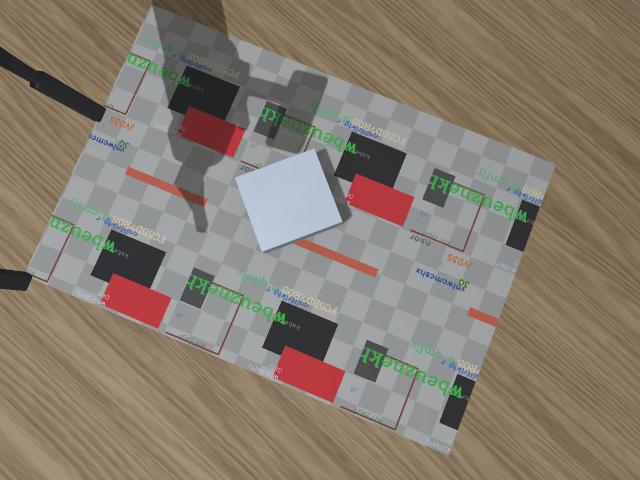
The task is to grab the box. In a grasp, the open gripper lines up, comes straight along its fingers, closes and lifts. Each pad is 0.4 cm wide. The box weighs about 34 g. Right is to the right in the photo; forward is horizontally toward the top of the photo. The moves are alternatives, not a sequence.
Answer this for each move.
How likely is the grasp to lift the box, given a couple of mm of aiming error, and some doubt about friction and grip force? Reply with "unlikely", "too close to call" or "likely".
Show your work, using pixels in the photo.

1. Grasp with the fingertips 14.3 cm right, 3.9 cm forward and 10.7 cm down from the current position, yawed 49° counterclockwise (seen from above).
Open fingertips: [305, 131] and [355, 221]
Their height above the table: 3.4 cm
Way in: clear.
Between the pads: nothing. They close 1.1 cm to the side of it.
Answer: unlikely

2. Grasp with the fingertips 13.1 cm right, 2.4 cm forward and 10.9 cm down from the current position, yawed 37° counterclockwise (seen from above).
Open fingertips: [302, 145] and [331, 243]
Their height above the table: 3.1 cm
Way in: clear.
Between the pads: nothing. They close 0.3 cm short of it.
Answer: unlikely

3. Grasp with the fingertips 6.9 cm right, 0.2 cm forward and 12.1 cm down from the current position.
Open fingertips: [225, 268] and [262, 175]
Their height above the table: 2.0 cm
Way in: a finger hits the box at [255, 170].
Answer: unlikely

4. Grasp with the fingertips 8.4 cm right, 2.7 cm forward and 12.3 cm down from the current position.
Open fingertips: [243, 239] and [280, 148]
Their height above the table: 1.8 cm
Way in: clear.
The fingers overlap it by 1.2 cm from their tips.
They meet a corner or a slope.
That's too steep for friction to hold.
Answer: unlikely

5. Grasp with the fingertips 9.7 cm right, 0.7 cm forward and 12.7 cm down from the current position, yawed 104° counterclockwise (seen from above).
Open fingertips: [229, 211] and [326, 222]
Their height above the table: 1.4 cm
Way in: a finger hits the box at [326, 227].
Answer: unlikely
